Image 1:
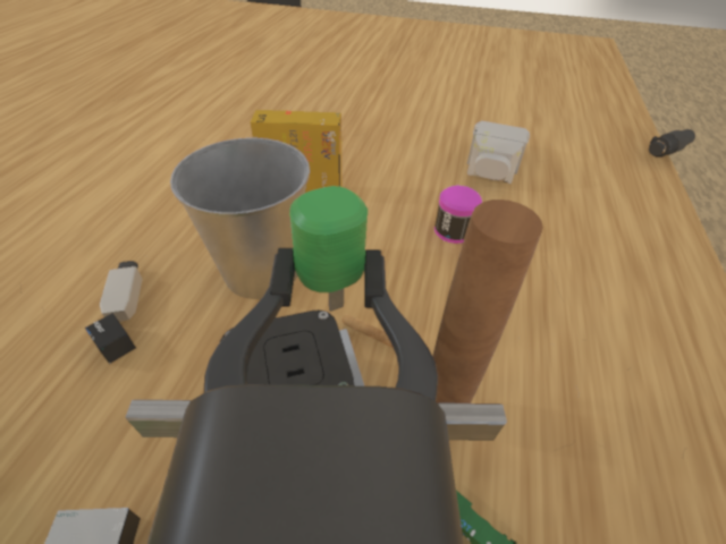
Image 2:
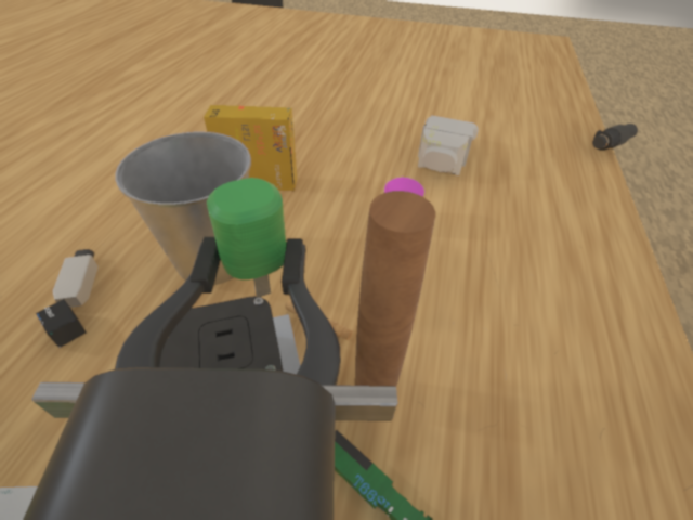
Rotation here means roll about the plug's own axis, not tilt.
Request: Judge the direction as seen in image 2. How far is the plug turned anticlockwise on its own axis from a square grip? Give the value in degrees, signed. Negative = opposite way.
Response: 26
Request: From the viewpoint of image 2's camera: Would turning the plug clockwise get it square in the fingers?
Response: Yes
